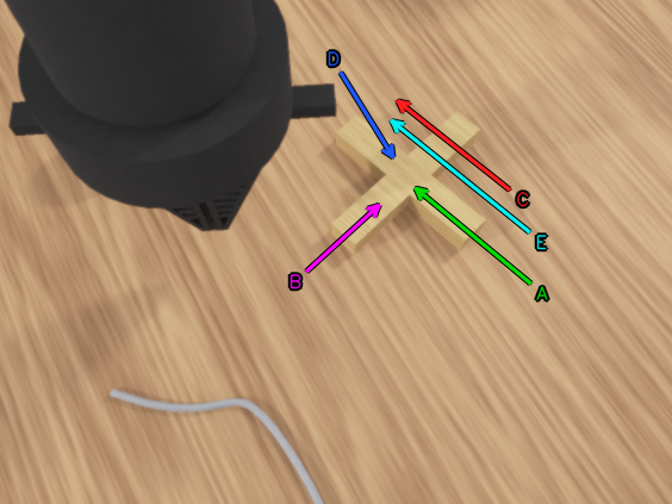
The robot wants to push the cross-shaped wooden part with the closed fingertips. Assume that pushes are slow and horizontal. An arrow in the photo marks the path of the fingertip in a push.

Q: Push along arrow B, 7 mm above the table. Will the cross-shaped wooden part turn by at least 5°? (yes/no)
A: no
